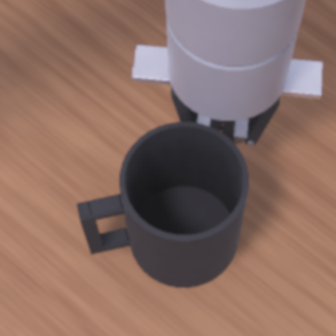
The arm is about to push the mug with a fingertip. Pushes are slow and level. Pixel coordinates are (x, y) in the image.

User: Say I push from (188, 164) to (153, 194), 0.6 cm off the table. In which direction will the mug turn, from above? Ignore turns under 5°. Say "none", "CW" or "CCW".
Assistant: CCW
